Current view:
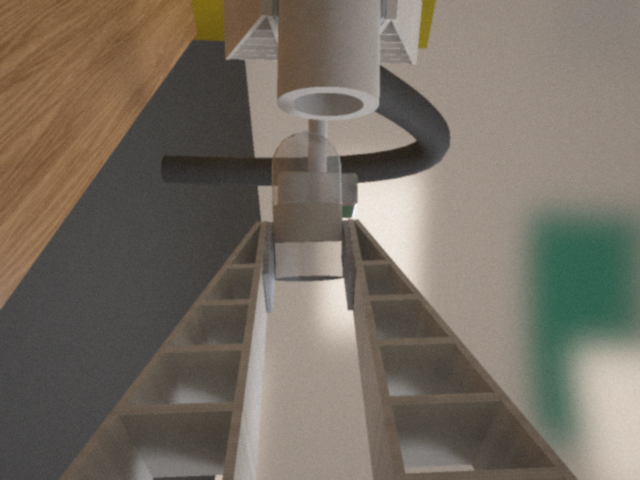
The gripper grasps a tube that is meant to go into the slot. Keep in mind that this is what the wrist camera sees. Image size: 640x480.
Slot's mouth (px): [327, 105]
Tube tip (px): [305, 133]
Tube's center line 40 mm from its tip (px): [308, 254]
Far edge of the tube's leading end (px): [305, 135]
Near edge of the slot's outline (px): [329, 92]
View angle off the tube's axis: 75 degrees
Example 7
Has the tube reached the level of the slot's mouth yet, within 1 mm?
No
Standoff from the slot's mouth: 0.0093 m
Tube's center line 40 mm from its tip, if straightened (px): [303, 254]
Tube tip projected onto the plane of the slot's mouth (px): [305, 105]
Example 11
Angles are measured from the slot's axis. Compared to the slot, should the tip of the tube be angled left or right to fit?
Right.
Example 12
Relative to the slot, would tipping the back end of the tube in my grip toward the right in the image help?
No
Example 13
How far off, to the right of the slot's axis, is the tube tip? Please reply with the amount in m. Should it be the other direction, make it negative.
-0.0072
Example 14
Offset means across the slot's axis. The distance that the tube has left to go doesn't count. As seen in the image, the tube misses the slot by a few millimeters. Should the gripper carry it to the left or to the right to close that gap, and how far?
To the right, 7.2 mm
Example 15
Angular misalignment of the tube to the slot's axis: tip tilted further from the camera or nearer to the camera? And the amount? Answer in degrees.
0 degrees
